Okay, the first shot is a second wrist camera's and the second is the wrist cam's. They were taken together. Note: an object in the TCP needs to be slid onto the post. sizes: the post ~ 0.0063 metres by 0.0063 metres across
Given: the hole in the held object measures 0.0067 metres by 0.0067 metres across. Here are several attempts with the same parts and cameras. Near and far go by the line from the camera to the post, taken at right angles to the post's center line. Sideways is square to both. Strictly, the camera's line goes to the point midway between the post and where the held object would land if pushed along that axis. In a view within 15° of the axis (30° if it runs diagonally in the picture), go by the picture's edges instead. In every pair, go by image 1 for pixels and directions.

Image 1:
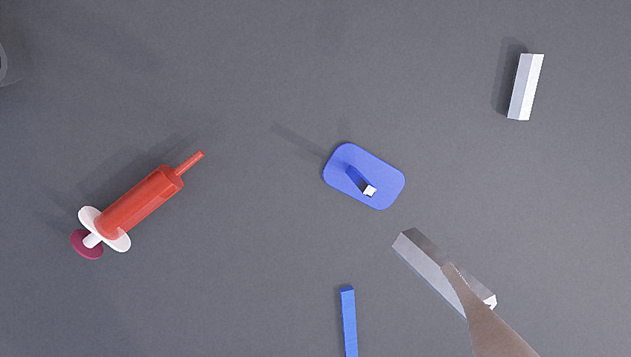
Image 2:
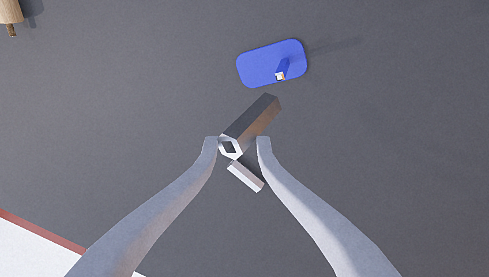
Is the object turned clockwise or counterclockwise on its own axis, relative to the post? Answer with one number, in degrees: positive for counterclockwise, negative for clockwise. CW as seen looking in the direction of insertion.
3
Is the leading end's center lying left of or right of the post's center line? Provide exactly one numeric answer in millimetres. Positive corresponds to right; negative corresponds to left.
-2.9
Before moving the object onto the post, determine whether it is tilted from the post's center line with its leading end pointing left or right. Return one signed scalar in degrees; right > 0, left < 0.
-6
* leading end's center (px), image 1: (405, 240)
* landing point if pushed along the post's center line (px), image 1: (365, 194)

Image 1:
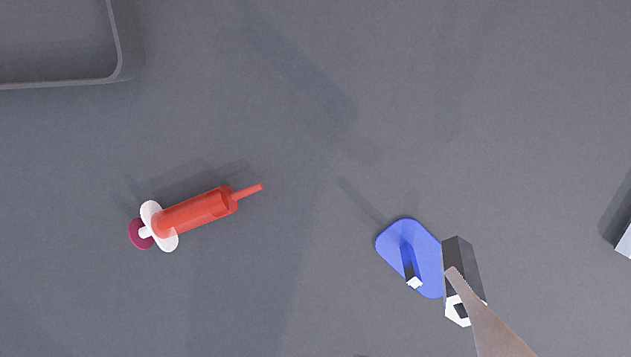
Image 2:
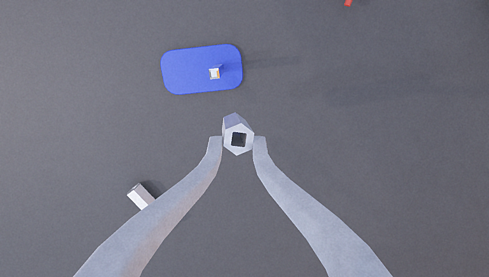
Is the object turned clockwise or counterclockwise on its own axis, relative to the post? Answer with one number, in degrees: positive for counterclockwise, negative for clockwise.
-14
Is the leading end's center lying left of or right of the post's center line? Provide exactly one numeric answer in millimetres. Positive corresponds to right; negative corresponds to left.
24.2
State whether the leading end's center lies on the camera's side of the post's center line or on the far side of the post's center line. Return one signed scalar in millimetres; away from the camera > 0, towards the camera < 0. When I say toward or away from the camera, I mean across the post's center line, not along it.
-21.1
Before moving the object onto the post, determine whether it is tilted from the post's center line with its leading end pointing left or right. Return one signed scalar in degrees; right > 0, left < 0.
8
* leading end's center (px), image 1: (455, 249)
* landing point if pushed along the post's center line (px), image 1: (450, 239)

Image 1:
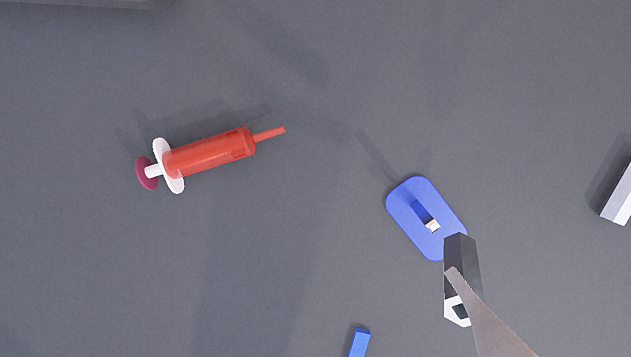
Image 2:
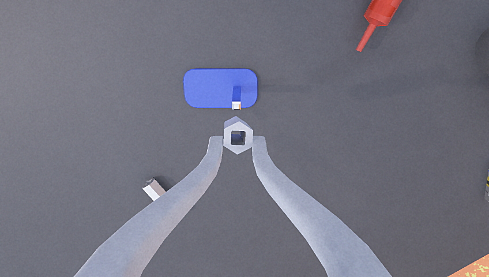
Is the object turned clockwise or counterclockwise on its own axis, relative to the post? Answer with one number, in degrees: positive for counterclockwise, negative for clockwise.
-4
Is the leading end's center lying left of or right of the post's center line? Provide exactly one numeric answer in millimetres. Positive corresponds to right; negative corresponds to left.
3.1
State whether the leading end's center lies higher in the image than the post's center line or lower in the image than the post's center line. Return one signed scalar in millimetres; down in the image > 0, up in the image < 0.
-2.3
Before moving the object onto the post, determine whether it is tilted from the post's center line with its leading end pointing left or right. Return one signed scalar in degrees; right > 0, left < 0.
17
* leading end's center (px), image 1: (459, 245)
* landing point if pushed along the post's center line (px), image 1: (439, 223)
